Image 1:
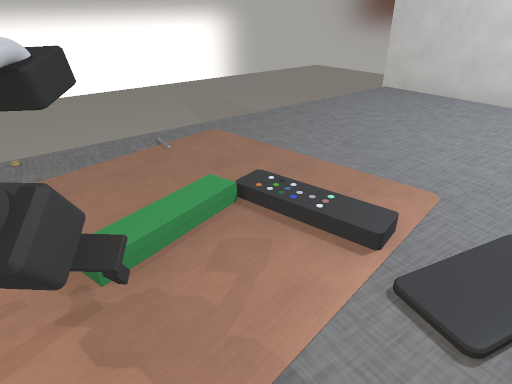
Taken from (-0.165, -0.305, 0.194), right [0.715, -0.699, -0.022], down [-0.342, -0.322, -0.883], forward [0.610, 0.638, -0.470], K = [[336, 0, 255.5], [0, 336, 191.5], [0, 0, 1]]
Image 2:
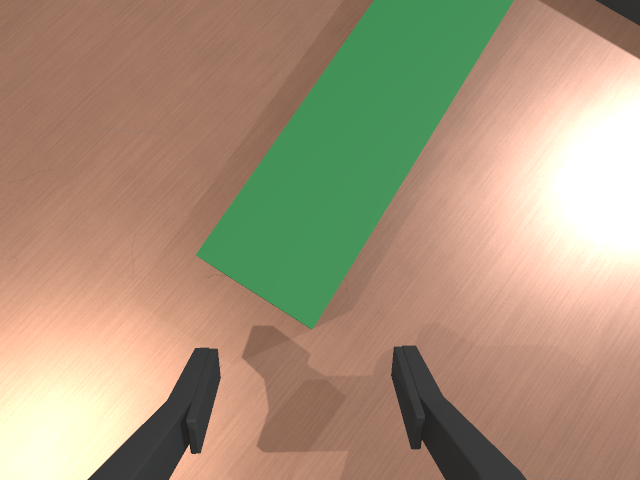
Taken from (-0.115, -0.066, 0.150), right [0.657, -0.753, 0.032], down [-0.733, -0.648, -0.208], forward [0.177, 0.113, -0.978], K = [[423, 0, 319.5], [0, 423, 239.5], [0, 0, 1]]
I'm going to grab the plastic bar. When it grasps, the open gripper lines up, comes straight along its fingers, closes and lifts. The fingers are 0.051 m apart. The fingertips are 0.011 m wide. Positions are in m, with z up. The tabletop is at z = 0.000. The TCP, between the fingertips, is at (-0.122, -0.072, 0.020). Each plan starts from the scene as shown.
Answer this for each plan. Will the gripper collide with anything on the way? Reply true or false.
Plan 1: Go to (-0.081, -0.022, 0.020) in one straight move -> true
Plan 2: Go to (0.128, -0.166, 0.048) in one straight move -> true
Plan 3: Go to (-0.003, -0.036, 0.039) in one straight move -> true
